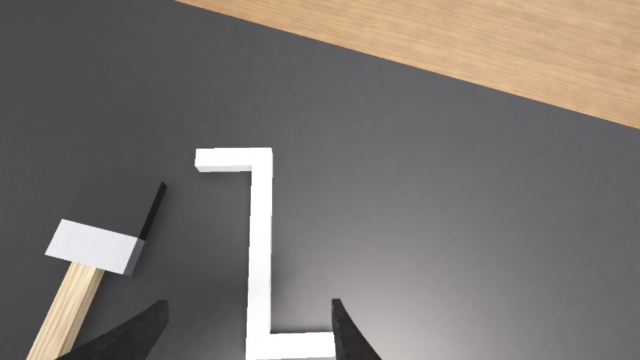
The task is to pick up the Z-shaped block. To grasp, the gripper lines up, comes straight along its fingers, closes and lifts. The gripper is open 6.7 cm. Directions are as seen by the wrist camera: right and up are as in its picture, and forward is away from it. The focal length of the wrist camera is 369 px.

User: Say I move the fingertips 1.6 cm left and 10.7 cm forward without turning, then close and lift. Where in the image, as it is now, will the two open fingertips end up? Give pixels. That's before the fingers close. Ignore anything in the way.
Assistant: (207, 256) and (303, 255)

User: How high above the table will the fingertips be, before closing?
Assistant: 1.6 cm

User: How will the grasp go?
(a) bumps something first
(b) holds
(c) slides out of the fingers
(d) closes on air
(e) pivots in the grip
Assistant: d

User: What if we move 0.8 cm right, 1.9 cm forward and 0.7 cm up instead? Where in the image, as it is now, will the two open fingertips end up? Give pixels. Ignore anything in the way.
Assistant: (202, 281) and (347, 280)

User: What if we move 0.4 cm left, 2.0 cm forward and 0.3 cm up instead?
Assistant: (177, 288) and (321, 287)

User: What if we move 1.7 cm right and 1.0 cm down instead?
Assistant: (210, 335) and (372, 333)

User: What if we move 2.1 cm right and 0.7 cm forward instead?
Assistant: (224, 304) and (378, 303)

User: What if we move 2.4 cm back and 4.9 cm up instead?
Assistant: (141, 194) and (333, 194)

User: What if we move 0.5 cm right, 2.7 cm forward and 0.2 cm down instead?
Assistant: (202, 295) and (339, 293)

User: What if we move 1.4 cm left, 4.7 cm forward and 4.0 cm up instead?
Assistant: (178, 205) and (303, 205)
